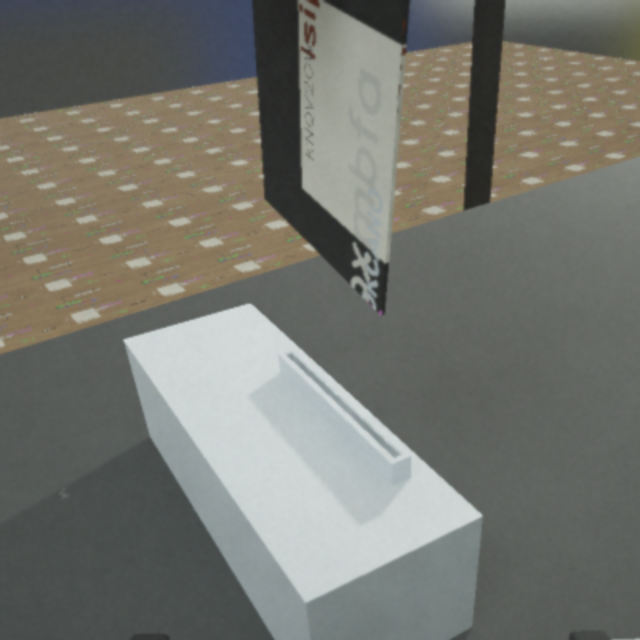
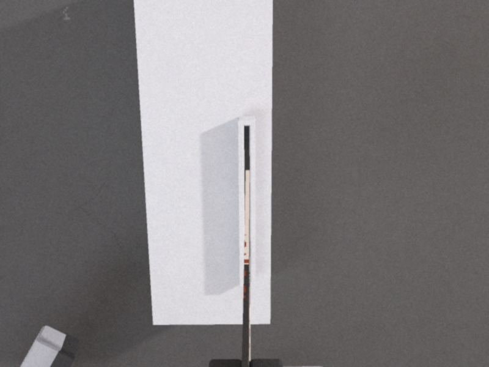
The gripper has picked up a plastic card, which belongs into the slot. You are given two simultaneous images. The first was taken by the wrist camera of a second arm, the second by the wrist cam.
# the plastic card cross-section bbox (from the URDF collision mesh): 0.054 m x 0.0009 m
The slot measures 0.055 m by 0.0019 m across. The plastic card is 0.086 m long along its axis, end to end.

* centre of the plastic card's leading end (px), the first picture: [318, 252]
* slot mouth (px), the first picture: [337, 398]
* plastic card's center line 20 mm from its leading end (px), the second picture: [248, 283]
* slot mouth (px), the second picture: [247, 206]
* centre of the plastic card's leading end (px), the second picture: [248, 238]
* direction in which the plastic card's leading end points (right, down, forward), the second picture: [0.01, -0.46, 0.89]
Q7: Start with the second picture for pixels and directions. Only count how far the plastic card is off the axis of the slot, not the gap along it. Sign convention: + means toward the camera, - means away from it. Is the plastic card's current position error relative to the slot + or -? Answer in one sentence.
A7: The error is +.
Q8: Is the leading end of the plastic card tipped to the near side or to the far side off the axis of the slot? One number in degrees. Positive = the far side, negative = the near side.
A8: -10
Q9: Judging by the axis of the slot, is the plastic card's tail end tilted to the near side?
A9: no
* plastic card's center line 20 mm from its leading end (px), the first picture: [318, 165]
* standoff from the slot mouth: 37.4 mm
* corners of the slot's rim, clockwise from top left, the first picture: [286, 354], [292, 352], [399, 452], [392, 455]
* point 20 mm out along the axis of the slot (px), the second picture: [247, 229]
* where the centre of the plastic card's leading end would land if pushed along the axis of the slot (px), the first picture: [329, 390]
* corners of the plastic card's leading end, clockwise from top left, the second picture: [246, 153], [249, 153], [250, 312], [247, 312]
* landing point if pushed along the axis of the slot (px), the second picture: [247, 194]
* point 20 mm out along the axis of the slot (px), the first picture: [332, 328]
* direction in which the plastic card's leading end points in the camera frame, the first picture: [-0.05, 0.70, 0.72]
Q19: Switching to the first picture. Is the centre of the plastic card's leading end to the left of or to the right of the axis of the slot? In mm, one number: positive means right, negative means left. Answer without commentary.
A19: -1.9
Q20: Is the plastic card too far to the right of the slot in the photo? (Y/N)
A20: N
